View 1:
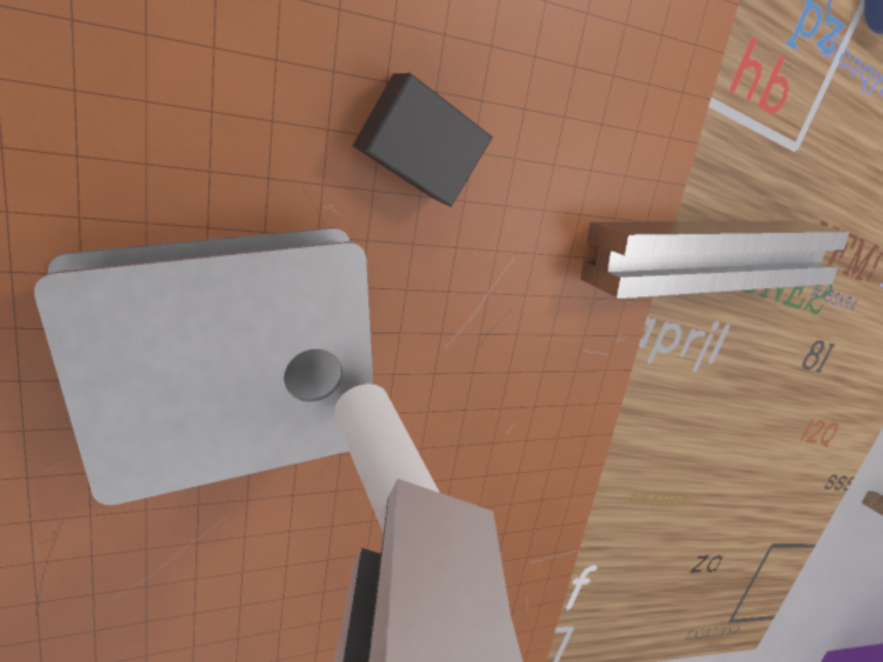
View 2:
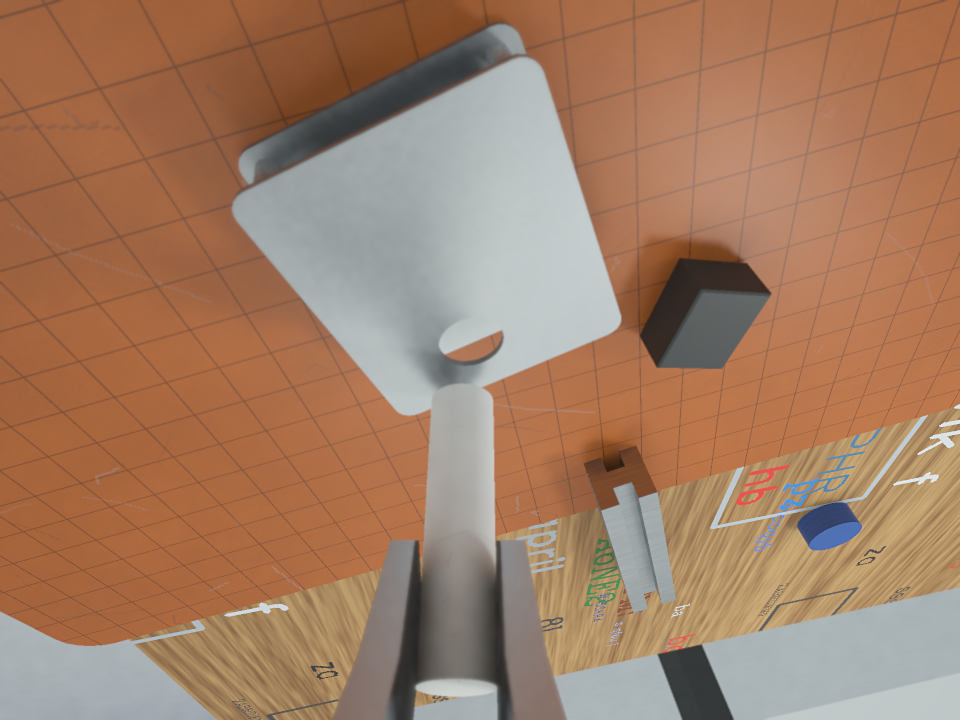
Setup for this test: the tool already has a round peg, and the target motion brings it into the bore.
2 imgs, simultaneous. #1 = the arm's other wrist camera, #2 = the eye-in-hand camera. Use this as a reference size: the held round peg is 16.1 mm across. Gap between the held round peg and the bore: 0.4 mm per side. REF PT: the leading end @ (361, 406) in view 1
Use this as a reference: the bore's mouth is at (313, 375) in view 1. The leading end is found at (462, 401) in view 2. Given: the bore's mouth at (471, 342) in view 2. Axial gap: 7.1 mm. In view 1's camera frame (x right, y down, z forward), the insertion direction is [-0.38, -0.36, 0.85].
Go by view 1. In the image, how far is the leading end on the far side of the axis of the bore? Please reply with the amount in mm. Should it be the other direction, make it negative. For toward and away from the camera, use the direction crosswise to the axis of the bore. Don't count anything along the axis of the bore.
12.3

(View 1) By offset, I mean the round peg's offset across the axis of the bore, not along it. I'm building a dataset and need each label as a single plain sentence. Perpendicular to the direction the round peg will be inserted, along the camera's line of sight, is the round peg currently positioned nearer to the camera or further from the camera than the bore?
It is positioned further from the camera.

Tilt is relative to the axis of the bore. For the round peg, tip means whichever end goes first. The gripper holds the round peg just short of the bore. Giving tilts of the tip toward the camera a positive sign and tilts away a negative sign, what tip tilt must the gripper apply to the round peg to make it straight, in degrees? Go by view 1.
-12.5°

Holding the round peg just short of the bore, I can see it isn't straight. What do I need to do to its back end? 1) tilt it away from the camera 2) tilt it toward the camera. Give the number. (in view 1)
2
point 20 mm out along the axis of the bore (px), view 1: (329, 408)
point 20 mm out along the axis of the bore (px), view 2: (487, 400)
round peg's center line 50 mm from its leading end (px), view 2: (458, 595)
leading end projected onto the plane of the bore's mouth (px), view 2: (457, 382)
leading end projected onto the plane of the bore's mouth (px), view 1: (355, 395)

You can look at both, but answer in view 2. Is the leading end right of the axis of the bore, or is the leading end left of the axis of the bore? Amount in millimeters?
left, 6.0 mm
